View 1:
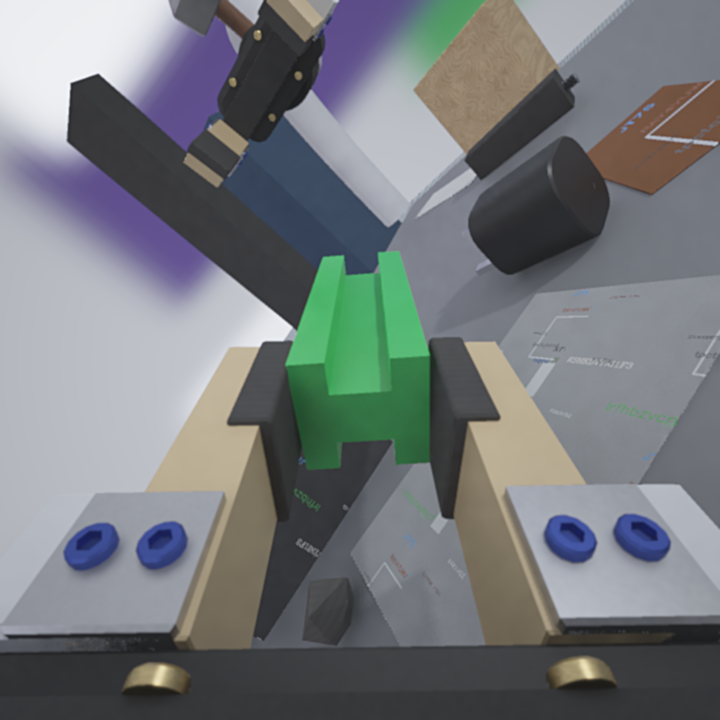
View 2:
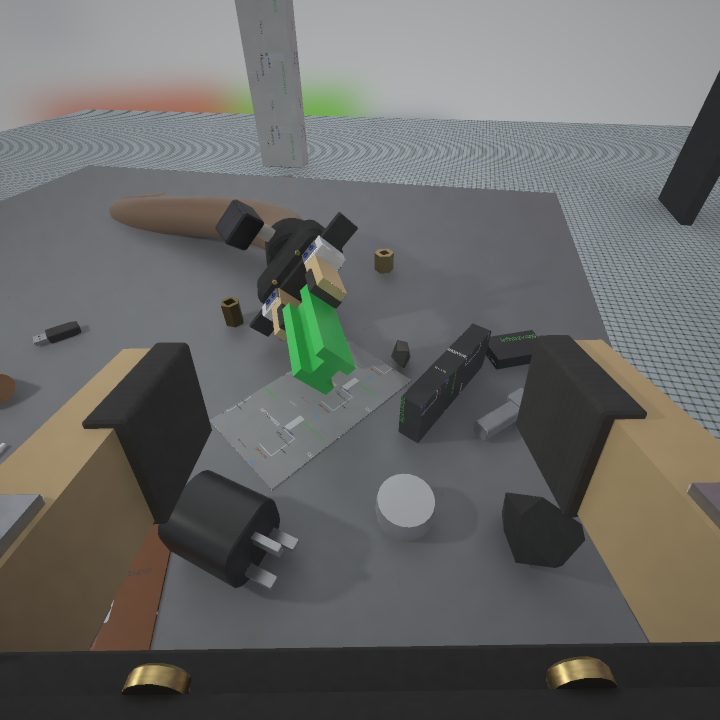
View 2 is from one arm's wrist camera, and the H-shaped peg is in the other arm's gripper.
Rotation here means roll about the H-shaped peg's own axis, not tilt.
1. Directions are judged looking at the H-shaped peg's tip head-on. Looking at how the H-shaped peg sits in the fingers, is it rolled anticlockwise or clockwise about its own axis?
clockwise
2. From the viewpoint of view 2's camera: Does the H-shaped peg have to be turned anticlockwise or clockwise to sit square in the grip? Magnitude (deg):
4° anticlockwise
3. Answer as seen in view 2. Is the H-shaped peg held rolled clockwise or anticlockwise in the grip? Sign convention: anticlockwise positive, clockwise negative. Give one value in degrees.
-4
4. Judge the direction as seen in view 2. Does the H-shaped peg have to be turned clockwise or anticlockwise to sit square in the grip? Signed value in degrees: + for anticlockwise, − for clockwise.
4
